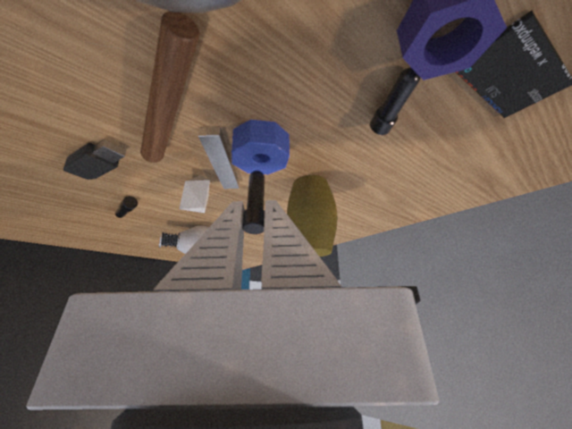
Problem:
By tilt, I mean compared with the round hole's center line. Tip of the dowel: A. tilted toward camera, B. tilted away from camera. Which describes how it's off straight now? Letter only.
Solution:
B
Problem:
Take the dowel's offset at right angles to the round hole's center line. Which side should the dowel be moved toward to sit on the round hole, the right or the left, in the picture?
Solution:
right
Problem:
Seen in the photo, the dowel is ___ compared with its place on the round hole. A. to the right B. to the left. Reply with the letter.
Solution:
B
